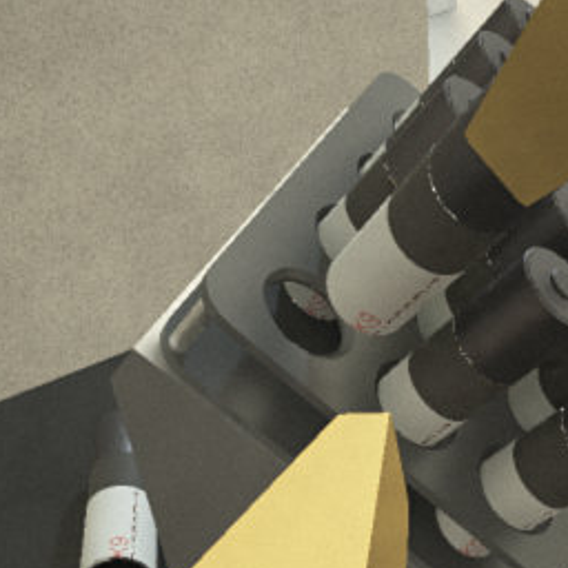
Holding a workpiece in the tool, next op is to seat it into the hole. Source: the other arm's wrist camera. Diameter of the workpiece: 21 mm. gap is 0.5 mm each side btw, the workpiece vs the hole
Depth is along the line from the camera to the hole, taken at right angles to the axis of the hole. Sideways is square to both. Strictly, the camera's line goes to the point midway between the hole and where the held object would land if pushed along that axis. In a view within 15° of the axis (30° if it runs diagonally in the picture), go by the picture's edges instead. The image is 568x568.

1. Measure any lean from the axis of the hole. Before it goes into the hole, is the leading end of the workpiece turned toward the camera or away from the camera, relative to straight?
away

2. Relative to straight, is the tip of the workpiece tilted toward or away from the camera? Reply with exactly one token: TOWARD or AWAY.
AWAY

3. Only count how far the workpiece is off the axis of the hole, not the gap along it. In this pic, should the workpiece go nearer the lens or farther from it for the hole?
Farther

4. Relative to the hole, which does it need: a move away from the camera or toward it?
away

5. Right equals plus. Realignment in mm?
-6 mm

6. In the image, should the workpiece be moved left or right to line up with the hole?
Left

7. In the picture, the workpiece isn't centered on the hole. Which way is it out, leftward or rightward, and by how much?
Rightward, 6 mm
